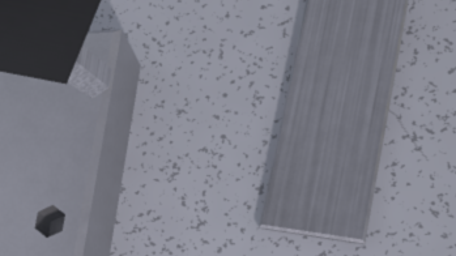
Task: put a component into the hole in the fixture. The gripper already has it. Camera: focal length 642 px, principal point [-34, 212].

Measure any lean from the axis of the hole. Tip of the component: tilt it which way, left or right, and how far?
14° to the left

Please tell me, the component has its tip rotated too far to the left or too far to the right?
Too far to the right.

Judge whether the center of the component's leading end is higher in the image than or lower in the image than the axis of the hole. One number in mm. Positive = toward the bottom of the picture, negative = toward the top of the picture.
-18.8

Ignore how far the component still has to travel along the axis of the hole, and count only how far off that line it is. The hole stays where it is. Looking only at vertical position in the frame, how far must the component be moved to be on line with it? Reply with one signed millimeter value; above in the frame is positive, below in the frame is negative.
-18.8 mm
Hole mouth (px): [49, 221]
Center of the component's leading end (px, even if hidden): [97, 81]
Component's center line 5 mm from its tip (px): [83, 70]
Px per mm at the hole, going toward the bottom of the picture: 4.1
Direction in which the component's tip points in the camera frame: [0.67, 0.26, 0.70]
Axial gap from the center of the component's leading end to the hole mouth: 25.0 mm
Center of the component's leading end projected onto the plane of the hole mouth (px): [129, 130]
